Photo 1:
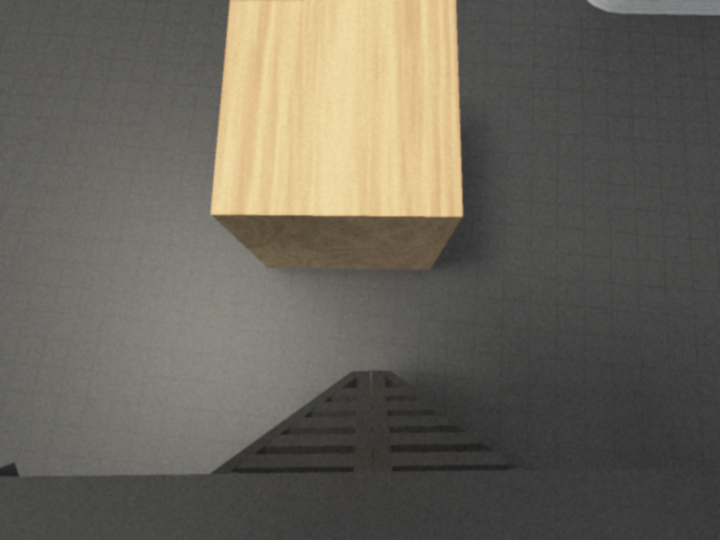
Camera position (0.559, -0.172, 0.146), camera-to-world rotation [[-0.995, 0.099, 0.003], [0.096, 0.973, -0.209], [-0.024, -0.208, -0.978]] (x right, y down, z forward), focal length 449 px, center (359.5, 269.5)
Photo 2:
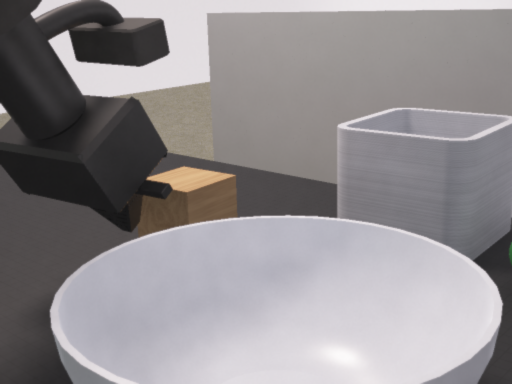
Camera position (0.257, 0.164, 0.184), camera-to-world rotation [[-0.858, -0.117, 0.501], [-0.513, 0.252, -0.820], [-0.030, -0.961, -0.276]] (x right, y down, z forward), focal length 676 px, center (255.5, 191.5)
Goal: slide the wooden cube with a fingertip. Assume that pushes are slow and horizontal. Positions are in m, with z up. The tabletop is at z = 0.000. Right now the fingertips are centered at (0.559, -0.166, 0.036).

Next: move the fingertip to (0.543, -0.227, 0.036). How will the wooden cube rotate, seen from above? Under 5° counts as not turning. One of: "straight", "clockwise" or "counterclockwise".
counterclockwise

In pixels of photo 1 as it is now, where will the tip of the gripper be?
(411, 148)

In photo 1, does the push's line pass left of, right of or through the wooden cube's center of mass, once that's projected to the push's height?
Right of it

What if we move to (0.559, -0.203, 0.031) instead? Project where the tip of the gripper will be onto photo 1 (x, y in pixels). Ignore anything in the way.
(357, 248)

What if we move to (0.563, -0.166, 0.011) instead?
(358, 386)

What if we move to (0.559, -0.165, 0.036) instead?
(372, 397)

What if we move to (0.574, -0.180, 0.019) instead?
(314, 342)
